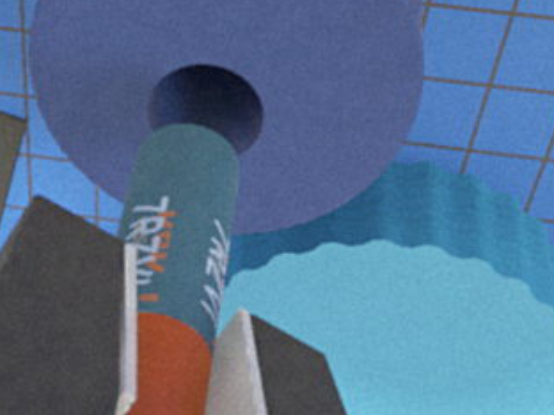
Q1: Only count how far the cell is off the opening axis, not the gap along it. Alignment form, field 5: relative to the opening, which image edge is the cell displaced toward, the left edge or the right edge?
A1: Left edge
